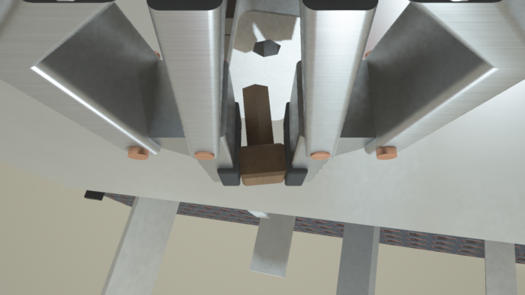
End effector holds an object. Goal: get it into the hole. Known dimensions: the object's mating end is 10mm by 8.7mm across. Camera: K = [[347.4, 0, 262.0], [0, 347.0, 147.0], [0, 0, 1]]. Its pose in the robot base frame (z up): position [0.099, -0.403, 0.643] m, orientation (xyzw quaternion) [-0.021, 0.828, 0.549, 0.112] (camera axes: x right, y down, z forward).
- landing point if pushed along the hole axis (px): (255, 57)
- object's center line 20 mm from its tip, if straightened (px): (254, 145)
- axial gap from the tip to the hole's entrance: 13 mm
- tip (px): (255, 90)
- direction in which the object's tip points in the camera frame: [-0.09, -0.95, 0.29]
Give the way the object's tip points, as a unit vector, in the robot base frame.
[0.29, -0.12, -0.95]
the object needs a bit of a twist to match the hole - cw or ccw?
cw
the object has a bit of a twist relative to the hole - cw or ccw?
ccw
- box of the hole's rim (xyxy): [252, 39, 280, 56]
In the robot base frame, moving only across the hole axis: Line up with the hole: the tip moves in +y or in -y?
-y
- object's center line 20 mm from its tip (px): (260, 145)
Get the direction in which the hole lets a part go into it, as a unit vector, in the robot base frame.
[0.20, -0.06, -0.98]
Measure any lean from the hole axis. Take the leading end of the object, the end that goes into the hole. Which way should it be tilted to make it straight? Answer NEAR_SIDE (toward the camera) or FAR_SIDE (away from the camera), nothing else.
FAR_SIDE
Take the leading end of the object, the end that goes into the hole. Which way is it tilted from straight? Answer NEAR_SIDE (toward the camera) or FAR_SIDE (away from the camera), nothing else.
NEAR_SIDE
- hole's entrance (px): (266, 48)
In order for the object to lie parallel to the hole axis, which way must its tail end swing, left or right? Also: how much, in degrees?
5° left
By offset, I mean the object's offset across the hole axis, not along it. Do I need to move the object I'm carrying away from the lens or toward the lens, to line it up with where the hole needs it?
I need to move it toward the lens.
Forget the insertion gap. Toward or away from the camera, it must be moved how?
Toward the camera
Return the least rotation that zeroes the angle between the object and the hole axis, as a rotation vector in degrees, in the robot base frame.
[3, 5, 0]
